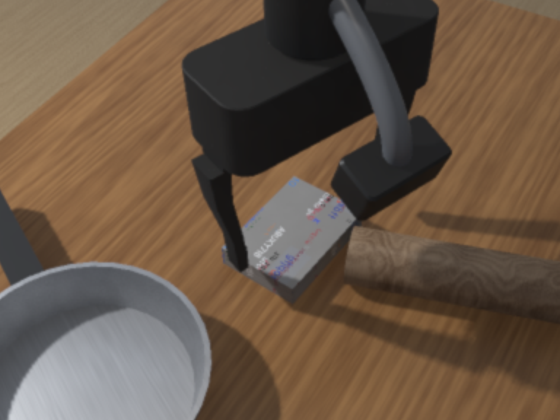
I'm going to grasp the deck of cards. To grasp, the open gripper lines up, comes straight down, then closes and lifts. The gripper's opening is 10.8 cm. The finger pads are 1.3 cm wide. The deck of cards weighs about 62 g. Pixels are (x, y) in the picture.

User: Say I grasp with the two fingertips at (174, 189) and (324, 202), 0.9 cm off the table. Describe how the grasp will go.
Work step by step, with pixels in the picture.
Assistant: Way in: a finger hits the deck of cards at (323, 202).
Answer: A finger hits the deck of cards on the way in.
